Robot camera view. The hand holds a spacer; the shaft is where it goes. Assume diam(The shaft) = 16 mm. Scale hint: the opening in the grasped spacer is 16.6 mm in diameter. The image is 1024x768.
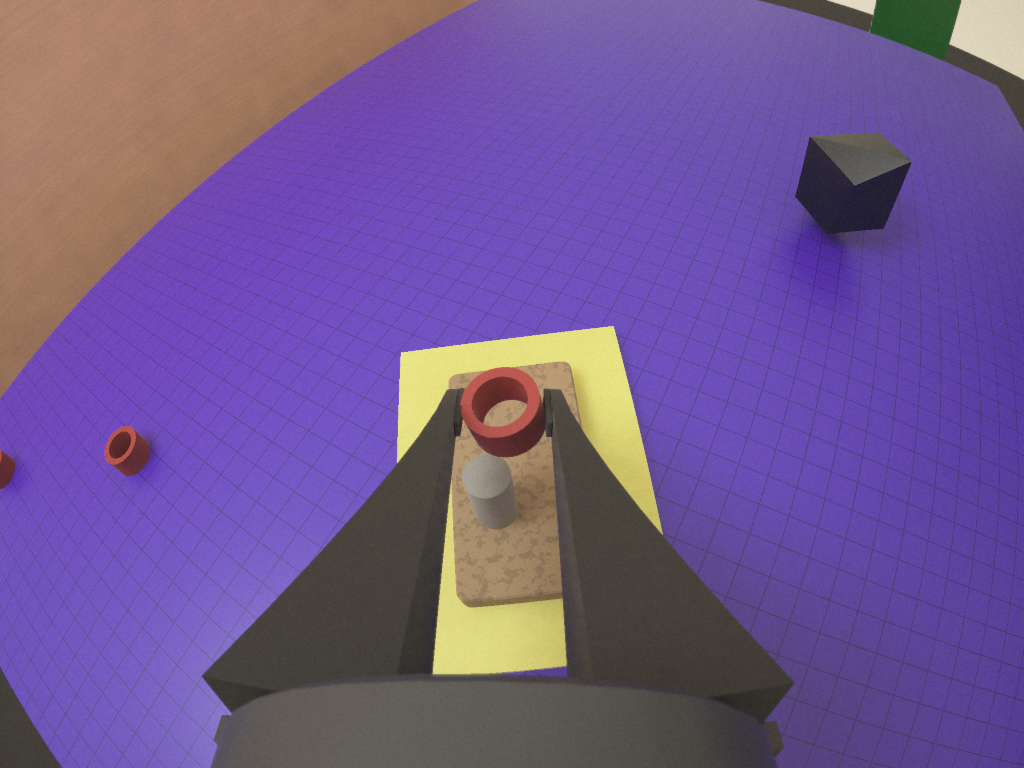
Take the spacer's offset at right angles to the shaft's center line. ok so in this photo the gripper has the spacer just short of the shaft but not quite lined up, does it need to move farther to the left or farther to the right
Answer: farther to the left

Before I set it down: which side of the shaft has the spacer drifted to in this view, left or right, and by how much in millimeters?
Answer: Right, 11.0 millimeters

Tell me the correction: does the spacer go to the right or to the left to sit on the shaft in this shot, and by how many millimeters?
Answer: To the left, 11.0 millimeters

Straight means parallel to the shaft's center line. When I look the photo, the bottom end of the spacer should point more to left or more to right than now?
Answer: left

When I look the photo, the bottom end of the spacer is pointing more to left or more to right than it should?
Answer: right

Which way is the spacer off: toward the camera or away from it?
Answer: Away from the camera, 8.6 mm.

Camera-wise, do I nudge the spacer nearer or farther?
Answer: nearer

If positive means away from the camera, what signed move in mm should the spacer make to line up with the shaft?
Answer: -8.6 mm
